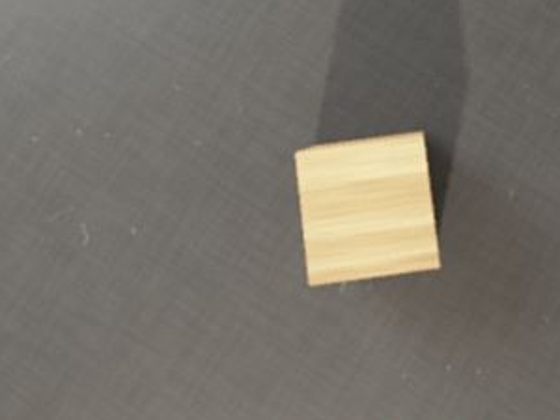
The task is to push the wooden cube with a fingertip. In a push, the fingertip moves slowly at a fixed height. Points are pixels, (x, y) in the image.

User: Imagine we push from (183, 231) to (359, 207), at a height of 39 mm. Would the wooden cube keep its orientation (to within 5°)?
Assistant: Yes.
